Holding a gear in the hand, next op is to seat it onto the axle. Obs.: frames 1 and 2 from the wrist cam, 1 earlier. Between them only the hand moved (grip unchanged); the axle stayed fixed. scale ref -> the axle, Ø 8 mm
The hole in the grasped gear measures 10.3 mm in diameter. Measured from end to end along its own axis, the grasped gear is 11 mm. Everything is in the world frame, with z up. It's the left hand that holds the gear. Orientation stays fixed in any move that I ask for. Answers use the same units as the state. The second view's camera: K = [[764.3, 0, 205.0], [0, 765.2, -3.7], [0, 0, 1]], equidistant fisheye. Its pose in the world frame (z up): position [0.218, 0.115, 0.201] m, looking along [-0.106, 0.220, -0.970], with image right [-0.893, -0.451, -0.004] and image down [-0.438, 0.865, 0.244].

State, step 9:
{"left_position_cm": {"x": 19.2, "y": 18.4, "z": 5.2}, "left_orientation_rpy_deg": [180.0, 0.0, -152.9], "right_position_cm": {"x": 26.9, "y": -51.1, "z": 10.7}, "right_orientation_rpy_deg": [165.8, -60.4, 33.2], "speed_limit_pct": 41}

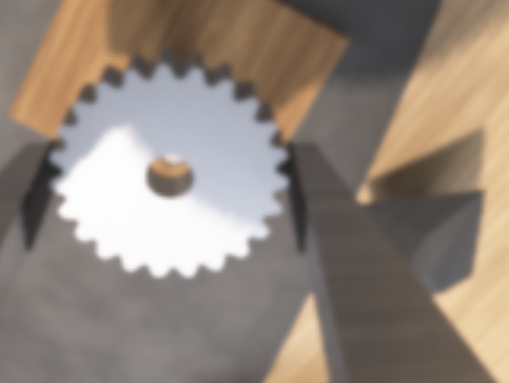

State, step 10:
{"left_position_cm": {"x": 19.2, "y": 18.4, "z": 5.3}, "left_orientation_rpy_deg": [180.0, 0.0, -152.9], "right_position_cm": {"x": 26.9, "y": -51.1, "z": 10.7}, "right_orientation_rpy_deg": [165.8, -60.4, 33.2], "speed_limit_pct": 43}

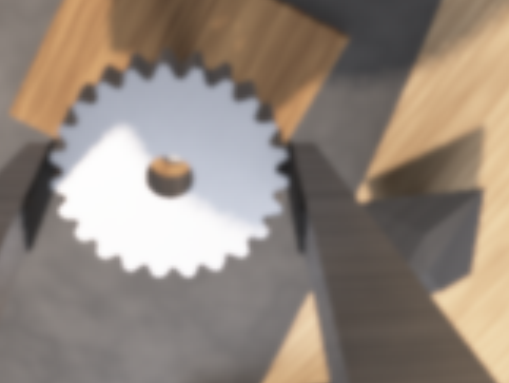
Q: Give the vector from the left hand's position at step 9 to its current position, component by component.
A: {"x": 0.0, "y": 0.0, "z": 0.1}
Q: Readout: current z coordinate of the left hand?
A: 5.3 cm
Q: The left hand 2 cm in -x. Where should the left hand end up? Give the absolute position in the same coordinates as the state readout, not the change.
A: {"x": 17.2, "y": 18.4, "z": 5.3}
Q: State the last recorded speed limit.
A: 43%
